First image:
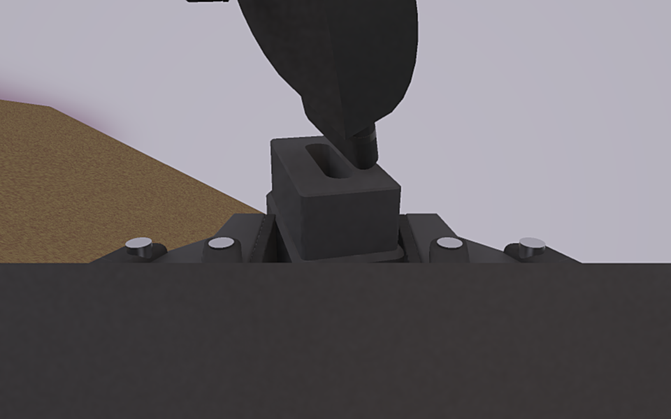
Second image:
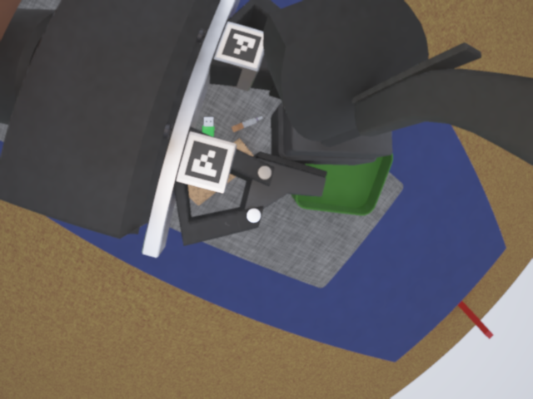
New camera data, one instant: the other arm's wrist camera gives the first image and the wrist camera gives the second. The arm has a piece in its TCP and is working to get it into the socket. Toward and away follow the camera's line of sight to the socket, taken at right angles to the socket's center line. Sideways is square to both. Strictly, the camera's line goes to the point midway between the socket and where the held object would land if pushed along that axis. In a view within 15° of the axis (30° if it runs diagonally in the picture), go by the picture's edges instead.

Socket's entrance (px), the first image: (327, 159)
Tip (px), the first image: (340, 136)
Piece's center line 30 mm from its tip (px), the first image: (317, 11)
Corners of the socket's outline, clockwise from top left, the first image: (302, 144), (327, 143), (358, 176), (328, 179)
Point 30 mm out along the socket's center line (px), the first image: (328, 8)
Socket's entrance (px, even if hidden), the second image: (345, 124)
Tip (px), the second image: (354, 130)
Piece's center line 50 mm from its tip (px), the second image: (338, 11)
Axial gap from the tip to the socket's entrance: 0.0045 m
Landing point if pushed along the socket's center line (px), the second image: (348, 133)
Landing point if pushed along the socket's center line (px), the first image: (340, 157)
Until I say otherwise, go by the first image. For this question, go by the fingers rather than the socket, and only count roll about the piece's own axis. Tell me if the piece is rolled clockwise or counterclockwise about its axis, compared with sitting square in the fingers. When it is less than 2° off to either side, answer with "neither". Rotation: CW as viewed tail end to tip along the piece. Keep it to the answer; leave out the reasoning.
Counterclockwise
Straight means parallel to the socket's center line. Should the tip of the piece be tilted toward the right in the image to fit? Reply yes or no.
no
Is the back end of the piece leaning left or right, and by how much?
Left, 8°
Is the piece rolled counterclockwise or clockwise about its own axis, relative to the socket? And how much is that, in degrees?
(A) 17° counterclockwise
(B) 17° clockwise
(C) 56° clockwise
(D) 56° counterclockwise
A
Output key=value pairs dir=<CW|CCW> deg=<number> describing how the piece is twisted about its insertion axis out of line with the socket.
dir=CCW deg=17
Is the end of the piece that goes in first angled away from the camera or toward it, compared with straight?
away
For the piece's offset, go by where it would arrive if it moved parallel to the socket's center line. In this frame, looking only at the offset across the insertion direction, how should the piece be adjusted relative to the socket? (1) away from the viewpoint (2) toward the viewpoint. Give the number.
2
